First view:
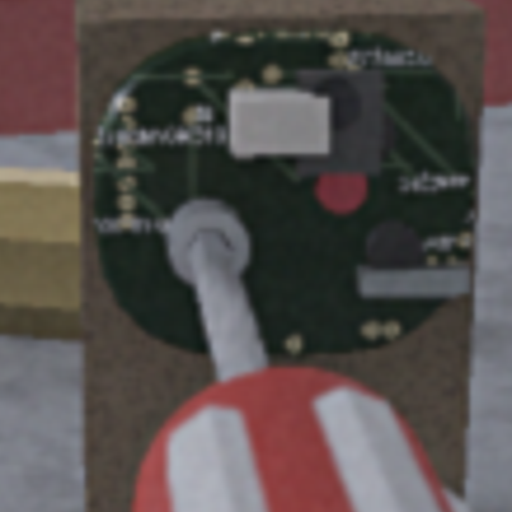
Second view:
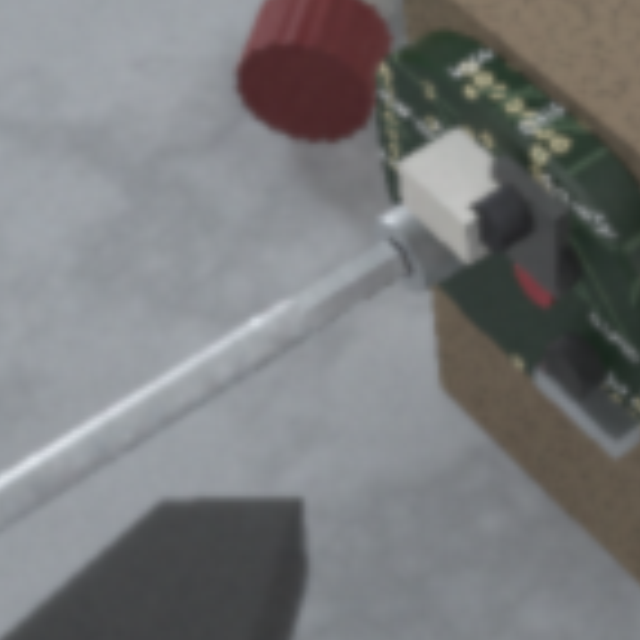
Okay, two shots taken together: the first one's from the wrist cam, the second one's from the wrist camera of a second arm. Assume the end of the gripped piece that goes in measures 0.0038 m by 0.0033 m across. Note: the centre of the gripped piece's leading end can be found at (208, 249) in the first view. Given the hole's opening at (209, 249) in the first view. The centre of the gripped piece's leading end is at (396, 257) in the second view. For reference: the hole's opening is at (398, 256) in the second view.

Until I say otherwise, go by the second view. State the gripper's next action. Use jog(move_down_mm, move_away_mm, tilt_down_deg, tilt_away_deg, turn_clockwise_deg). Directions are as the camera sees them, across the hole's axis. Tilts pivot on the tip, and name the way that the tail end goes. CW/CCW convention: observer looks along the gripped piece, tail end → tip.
jog(0.1, -0.1, 0, 0, 0)
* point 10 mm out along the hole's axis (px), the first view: (217, 274)
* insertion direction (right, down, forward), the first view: [0.00, -0.33, 0.94]
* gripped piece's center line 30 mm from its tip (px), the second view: (85, 451)
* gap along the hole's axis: 0.2 mm
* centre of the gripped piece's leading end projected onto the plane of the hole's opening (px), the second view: (397, 256)
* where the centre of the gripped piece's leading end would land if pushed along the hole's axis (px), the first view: (208, 249)
